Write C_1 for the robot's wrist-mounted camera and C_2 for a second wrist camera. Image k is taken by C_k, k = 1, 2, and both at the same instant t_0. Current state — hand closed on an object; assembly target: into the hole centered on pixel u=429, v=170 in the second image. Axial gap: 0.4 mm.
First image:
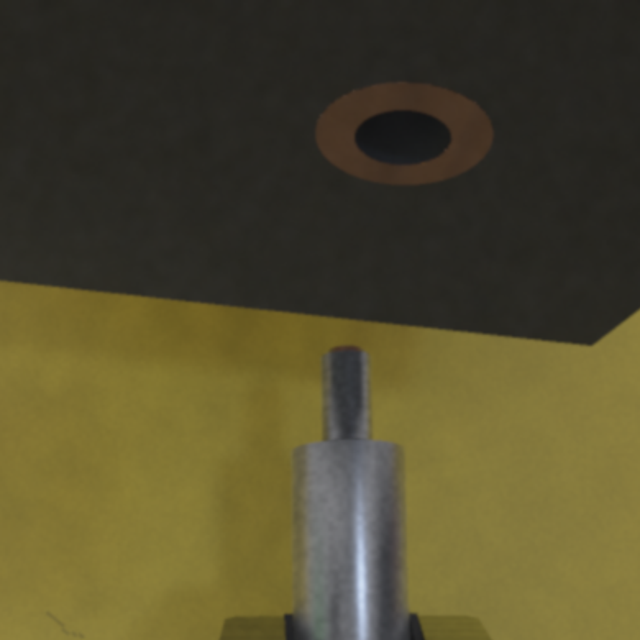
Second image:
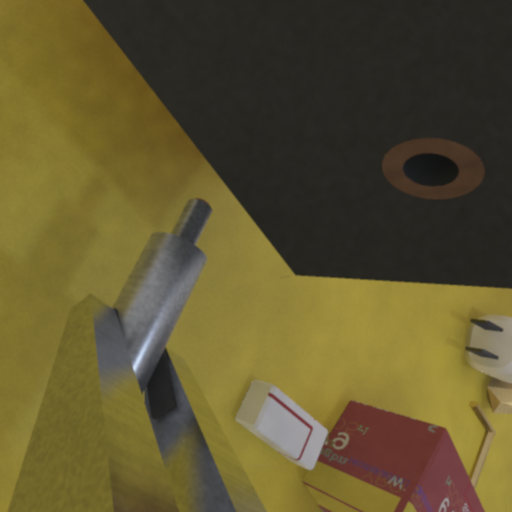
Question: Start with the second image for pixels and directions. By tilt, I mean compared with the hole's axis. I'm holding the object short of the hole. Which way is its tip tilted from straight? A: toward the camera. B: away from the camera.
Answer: A

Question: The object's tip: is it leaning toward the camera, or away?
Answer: toward

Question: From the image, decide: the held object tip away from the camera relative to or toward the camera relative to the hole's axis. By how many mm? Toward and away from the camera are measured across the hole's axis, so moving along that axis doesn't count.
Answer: away, 29.9 mm

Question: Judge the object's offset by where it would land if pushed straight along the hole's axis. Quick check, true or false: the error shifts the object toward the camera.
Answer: False

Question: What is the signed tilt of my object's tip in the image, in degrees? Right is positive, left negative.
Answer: -5°
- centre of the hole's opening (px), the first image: (402, 138)
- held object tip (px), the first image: (345, 350)
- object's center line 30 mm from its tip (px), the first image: (350, 630)
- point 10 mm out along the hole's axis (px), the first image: (385, 300)
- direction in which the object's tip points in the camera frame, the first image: [0.00, -0.99, 0.12]
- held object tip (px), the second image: (201, 203)
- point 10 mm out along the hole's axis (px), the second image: (400, 230)
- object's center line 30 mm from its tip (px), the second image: (134, 334)
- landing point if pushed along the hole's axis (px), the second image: (202, 202)
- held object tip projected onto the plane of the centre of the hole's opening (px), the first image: (346, 347)

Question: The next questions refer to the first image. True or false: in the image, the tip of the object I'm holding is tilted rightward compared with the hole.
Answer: False
